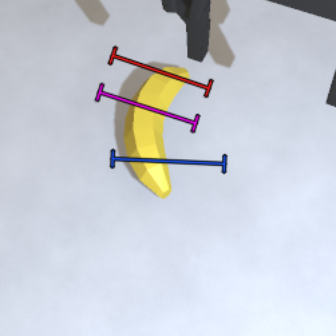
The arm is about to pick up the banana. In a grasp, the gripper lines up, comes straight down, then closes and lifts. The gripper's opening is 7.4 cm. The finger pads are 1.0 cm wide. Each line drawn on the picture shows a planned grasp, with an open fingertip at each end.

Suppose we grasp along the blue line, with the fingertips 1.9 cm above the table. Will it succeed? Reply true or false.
false
